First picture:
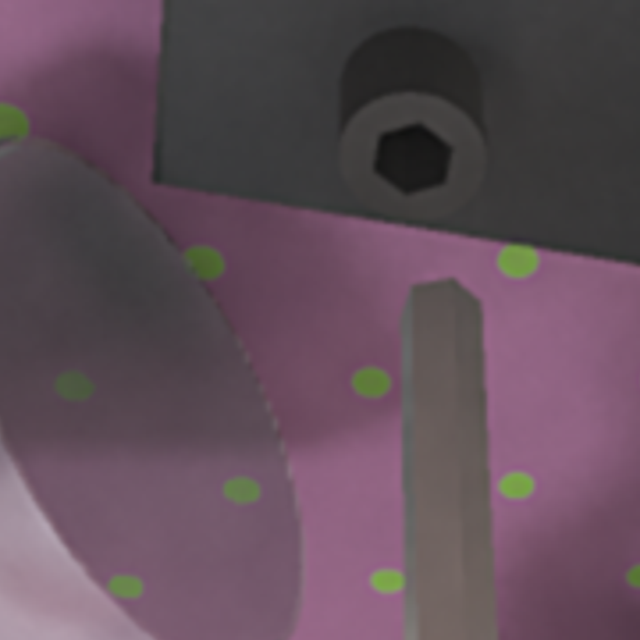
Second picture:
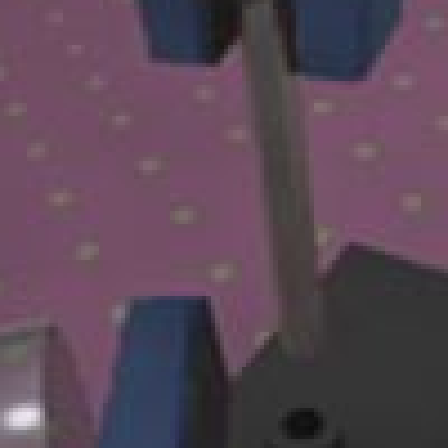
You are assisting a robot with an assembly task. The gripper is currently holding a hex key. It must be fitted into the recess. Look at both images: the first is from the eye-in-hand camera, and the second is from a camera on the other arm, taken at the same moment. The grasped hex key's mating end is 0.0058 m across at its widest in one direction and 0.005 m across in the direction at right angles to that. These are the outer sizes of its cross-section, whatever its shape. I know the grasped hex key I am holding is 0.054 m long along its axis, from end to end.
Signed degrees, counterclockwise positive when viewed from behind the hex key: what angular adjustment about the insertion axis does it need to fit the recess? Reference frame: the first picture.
+6

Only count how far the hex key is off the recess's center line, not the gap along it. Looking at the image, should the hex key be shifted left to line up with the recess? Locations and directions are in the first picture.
Yes

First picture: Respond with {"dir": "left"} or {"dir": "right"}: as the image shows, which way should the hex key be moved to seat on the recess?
{"dir": "left"}
